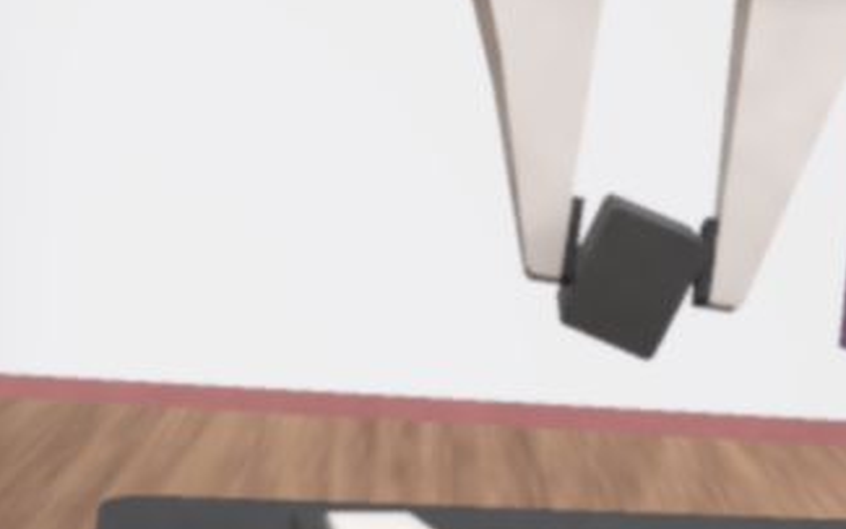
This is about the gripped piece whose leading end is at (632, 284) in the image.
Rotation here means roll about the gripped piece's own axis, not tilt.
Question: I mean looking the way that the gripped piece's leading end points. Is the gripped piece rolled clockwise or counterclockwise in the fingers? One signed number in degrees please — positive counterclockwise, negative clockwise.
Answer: +14
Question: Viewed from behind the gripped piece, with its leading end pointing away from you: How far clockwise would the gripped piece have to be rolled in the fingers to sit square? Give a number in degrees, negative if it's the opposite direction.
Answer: +14
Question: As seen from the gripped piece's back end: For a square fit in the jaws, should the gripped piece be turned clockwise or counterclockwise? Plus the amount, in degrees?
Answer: Clockwise, 14°
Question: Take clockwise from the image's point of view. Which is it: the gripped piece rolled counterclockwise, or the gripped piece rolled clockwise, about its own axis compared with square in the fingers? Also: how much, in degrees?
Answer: Clockwise, 14°
